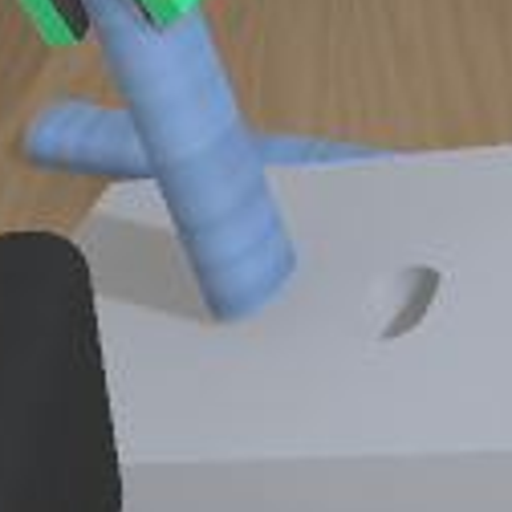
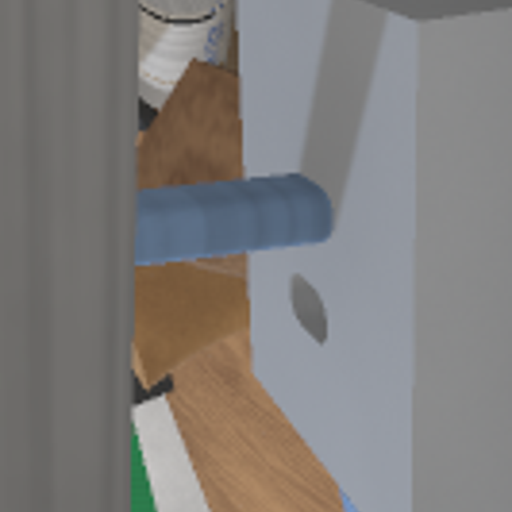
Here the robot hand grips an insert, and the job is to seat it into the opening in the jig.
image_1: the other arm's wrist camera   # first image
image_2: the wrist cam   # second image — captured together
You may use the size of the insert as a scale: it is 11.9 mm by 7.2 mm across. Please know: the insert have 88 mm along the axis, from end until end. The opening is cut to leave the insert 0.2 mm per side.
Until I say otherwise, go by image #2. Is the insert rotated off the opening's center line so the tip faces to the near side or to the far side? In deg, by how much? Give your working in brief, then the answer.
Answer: If it were straight, the insert would be seen about 69° from end-on
It's seen about 62° from end-on
Its rear end leans 69 - 62 = 7° to the near side, so its tip points to the far side
=> far side, 7°
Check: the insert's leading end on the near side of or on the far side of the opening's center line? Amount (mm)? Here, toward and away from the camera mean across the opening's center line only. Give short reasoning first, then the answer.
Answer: Image #2: tip at (308, 207), opening at (307, 307)
Image #1: tip at (255, 287), opening at (394, 302)
Let g be the gap along the axis, d the offset away from image #2's camera, and s the offset downward in image #2
s ≈ -12.5 mm
In image #2 it looks -2.7 mm out along the axis: 0.94 g + 0.34 d + 0.01 s = -2.7
In image #1 it looks 5.7 mm out along the axis: 0.86 g - 0.51 d = 5.7
Solving: g = 0.8 mm, d = -9.8 mm
=> near side, 9.8 mm
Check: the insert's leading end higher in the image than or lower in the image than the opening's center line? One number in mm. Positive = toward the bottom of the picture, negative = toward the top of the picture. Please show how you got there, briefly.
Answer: Tip at (308, 207), opening at (307, 307)
Gap along the axis ≈ 0.8 mm
Pushed straight in, it lands at (315, 206)
Its miss has a component of 98.1 px toward the top of the picture
Scale that way ≈ 7.82 px/mm
Offset = 98.1 / 7.82 = 12.5 mm
=> -12.5
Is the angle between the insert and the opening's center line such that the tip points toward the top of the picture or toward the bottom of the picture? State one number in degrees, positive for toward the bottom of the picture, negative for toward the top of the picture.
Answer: +3
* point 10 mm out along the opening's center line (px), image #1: (365, 212)
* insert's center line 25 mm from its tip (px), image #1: (161, 55)
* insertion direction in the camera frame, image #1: [0.26, 0.86, 0.43]
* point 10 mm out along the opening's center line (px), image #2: (236, 321)
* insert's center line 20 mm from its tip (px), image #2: (159, 224)
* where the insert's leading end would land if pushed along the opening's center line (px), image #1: (257, 294)
